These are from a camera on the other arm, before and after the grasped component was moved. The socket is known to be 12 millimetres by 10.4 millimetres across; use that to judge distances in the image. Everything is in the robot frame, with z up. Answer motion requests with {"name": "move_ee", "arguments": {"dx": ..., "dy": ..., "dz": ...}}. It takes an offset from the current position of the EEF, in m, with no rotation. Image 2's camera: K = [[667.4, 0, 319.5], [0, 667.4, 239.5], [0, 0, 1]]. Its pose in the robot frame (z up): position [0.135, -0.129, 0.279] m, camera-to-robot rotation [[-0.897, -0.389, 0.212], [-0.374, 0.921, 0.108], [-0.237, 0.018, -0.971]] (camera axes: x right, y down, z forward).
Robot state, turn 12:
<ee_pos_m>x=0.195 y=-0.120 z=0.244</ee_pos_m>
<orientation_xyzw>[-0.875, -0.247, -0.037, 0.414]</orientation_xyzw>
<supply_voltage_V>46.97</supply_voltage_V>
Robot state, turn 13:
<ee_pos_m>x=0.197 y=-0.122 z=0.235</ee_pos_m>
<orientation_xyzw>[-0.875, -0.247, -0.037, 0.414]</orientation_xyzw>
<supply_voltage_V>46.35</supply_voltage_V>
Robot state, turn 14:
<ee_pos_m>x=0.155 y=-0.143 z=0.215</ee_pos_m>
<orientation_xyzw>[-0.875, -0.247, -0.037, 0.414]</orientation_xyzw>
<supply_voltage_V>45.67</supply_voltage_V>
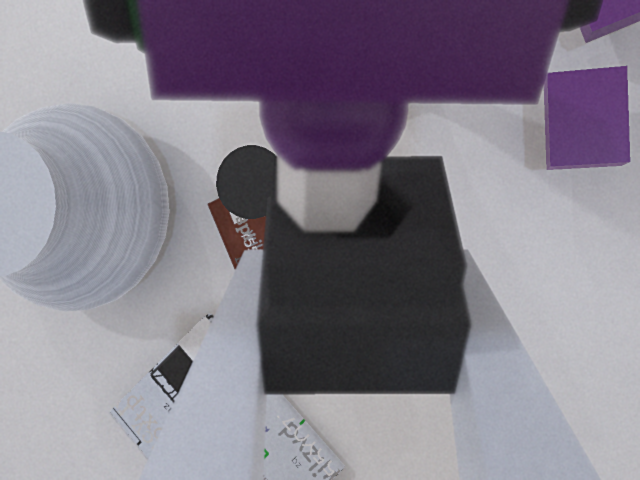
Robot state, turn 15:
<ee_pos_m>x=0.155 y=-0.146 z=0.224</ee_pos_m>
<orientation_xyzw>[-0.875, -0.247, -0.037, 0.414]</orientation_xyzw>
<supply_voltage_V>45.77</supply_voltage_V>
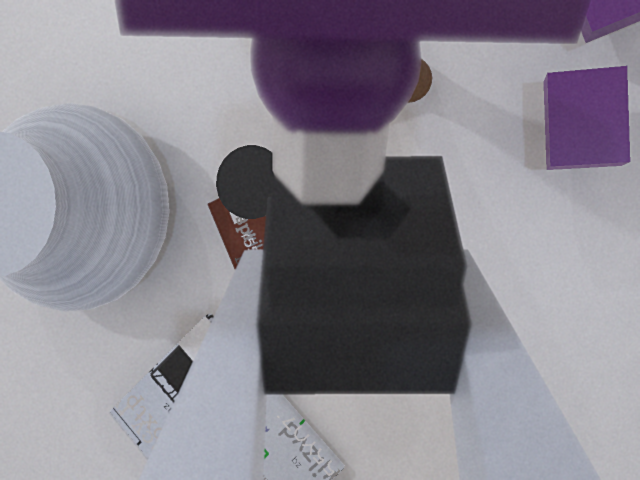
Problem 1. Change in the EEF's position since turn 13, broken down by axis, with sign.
x=-0.042 y=-0.024 z=-0.011

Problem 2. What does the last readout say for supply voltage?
45.77 V
